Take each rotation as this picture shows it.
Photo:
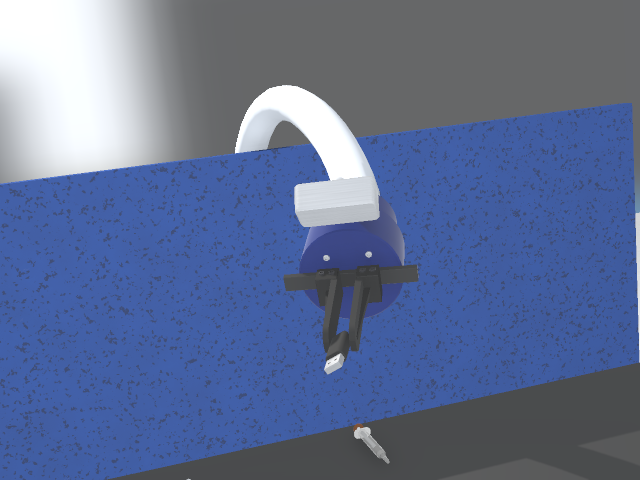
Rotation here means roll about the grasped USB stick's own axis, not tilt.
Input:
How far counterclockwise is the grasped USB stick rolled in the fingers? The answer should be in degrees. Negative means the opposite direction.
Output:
28
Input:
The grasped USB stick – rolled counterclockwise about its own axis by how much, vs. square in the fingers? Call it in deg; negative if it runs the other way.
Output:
28
